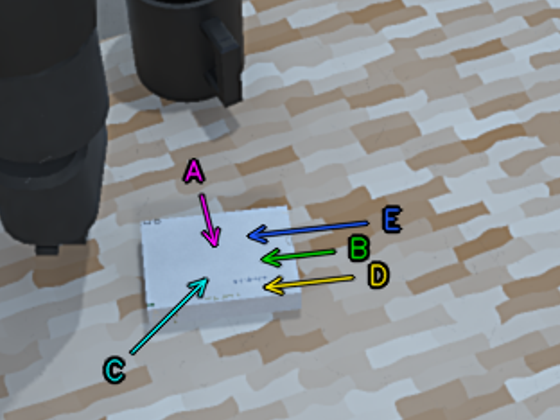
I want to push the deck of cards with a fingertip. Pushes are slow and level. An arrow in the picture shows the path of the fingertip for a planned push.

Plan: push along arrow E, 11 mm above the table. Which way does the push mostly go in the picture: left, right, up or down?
left

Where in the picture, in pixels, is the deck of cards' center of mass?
(219, 264)

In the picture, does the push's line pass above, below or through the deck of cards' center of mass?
Above it

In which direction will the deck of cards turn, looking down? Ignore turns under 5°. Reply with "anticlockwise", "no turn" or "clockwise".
anticlockwise
